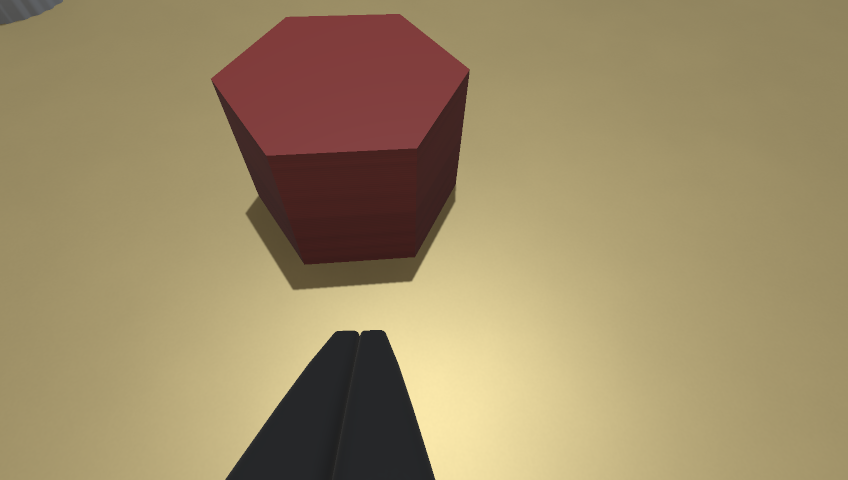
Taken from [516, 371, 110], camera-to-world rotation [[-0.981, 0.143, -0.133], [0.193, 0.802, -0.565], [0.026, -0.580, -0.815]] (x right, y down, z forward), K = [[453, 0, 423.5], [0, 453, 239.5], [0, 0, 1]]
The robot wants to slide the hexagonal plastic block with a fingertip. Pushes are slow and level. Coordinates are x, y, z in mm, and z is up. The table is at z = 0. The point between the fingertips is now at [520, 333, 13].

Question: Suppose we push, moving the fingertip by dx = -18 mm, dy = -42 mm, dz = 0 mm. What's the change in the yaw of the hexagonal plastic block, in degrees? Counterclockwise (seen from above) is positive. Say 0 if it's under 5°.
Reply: 13
